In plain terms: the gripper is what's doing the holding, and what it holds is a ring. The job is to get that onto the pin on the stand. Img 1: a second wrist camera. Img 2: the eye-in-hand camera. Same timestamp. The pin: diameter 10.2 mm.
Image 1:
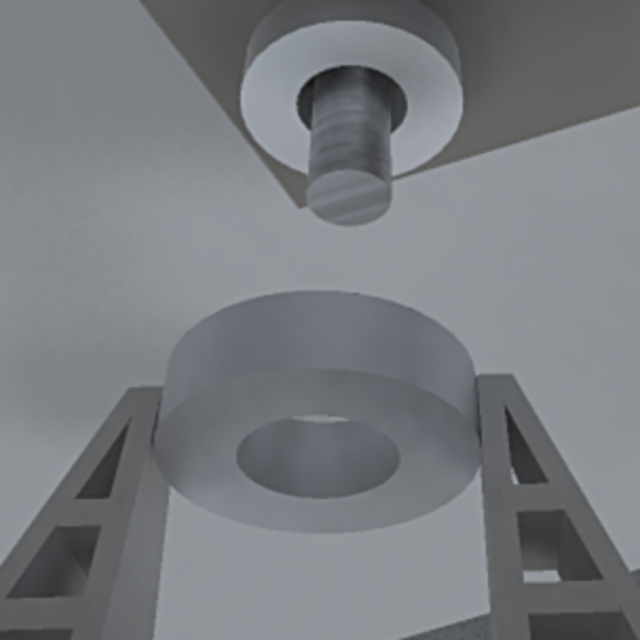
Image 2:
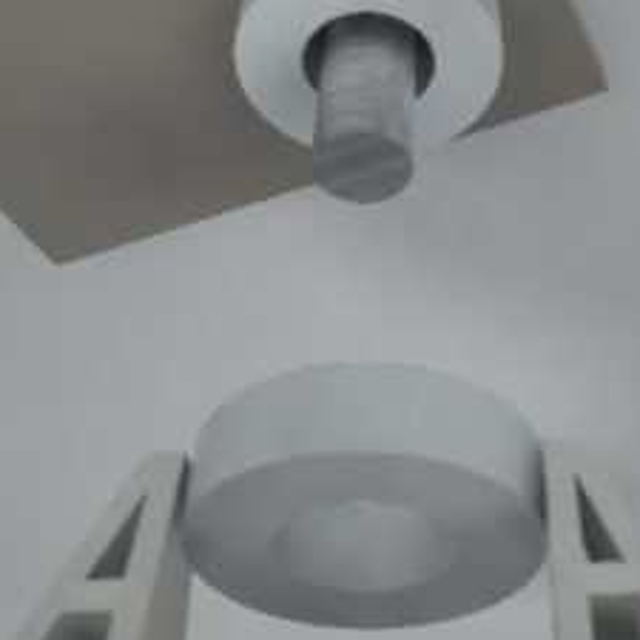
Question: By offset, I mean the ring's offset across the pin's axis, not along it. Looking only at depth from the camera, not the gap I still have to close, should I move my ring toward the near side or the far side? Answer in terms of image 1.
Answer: Toward the far side.
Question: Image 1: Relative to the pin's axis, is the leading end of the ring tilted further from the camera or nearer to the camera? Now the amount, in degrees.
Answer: 0 deg
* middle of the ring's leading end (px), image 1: (322, 381)
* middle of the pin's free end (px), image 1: (349, 198)
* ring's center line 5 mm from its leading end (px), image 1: (319, 430)
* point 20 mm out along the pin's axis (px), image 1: (344, 343)
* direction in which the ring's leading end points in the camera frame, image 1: [-0.01, -0.65, 0.76]
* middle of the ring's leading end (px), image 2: (369, 460)
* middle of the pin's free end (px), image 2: (361, 168)
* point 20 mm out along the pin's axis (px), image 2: (351, 334)
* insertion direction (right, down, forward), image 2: [-0.01, -0.66, 0.75]
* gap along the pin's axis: 28 mm
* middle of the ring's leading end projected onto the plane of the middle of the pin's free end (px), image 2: (381, 211)
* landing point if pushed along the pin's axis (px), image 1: (333, 162)
